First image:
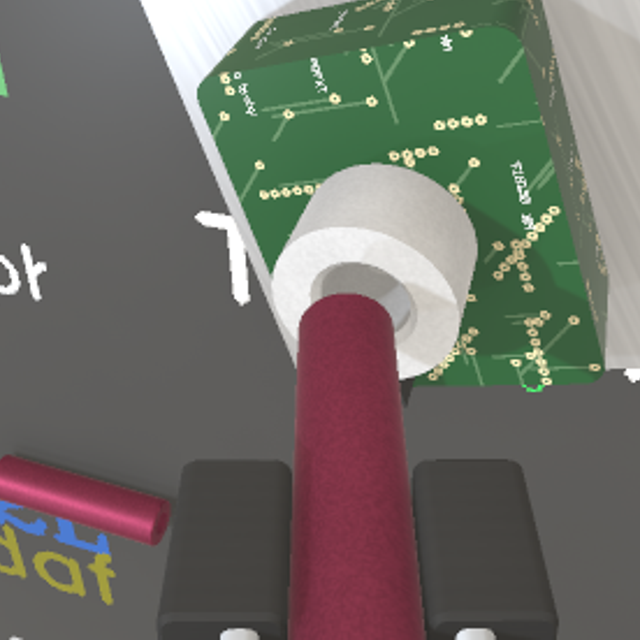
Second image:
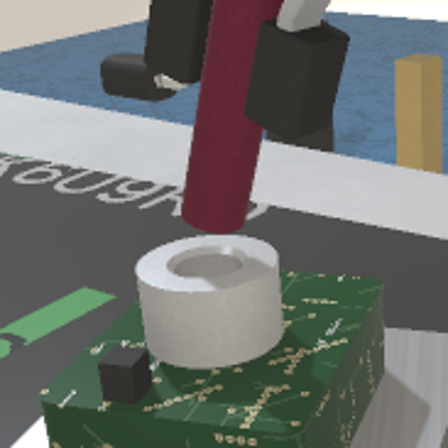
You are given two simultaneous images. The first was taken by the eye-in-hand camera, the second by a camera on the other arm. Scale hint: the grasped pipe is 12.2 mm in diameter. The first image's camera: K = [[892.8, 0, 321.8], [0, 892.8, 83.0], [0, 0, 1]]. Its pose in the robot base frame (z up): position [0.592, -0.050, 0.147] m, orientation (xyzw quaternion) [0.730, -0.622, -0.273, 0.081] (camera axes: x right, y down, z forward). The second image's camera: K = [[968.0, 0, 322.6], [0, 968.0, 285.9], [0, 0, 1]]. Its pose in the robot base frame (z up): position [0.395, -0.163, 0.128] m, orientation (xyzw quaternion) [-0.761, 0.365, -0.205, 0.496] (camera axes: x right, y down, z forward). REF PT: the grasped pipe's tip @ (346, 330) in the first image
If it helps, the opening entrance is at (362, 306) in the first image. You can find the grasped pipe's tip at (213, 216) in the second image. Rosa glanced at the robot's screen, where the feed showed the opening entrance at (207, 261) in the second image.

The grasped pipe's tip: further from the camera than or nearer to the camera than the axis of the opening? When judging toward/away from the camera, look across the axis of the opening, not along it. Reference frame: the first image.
Nearer
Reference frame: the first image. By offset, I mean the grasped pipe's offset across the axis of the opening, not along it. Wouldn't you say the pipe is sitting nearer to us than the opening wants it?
Yes
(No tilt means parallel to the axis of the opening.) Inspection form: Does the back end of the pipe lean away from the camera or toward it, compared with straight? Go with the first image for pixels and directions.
The back end leans 6.6° toward the camera.
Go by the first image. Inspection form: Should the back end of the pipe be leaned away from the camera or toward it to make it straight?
The back end should be leaned 6.6° away from the camera.
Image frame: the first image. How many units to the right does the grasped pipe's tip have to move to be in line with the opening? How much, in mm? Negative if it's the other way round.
0.9
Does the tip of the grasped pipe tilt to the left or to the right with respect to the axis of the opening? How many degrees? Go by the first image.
Left, 16.1°
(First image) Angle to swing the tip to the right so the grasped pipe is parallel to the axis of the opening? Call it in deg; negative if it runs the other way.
16.1
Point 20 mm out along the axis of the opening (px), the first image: (319, 419)
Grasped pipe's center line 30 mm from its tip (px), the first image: (353, 543)
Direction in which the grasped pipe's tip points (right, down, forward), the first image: [0.00, -0.45, 0.89]
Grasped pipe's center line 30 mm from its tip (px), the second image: (240, 65)
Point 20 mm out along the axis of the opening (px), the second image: (196, 159)
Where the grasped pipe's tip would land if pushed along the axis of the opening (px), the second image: (217, 255)
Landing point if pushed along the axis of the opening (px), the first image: (362, 289)
